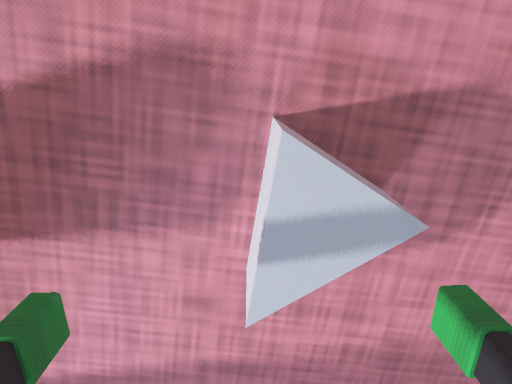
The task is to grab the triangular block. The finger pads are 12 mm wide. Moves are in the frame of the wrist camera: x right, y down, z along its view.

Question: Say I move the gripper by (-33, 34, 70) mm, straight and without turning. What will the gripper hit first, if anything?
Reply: Nothing

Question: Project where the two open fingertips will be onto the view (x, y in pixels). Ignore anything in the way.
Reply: (85, 327) and (291, 323)

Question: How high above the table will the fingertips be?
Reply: 11 mm

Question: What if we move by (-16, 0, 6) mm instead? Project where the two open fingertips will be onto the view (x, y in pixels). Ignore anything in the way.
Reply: (26, 305) and (370, 299)

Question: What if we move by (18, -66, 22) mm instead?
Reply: (156, 102) and (449, 100)

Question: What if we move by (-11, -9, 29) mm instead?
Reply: (83, 260) and (361, 256)
